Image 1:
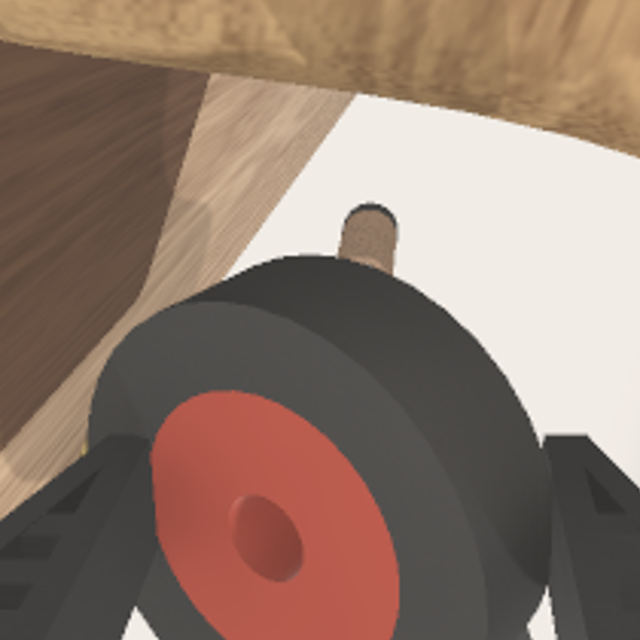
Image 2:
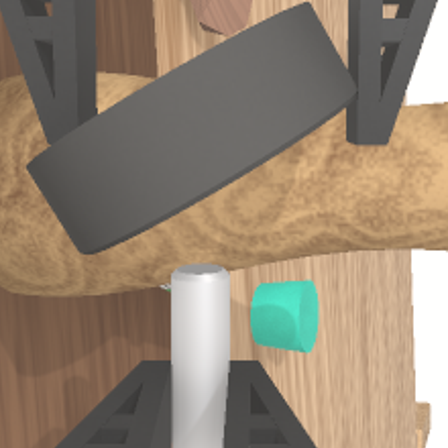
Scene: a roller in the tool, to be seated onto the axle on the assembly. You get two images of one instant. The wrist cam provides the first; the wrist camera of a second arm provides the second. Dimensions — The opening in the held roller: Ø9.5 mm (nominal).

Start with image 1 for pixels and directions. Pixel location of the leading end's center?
(353, 465)
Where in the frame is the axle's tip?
(337, 427)
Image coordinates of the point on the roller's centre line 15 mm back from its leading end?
(269, 535)
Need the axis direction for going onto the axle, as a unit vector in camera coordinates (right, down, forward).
[0.00, -0.27, 0.96]
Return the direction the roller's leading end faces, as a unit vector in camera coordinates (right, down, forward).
[0.51, -0.25, 0.82]
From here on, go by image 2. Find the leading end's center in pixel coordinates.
(221, 172)
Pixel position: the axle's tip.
(200, 268)
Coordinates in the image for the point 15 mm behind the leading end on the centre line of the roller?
(172, 89)
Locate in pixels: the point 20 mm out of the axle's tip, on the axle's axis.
(199, 140)
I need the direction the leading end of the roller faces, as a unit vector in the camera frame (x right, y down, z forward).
[0.50, 0.86, 0.12]
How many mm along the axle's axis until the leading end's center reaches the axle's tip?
15 mm
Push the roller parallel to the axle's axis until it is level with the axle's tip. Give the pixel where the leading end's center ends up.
(221, 264)
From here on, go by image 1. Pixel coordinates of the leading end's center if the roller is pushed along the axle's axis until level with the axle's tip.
(361, 403)
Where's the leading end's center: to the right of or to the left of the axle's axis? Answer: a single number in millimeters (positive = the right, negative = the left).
3
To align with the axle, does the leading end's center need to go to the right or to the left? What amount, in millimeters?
Left, 3 mm
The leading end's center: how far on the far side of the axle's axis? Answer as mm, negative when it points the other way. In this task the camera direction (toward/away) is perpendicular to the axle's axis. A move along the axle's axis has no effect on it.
-4
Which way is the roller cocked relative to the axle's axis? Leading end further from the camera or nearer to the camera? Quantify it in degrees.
Nearer, 6 degrees
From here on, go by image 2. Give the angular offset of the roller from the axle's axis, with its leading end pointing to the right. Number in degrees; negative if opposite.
30
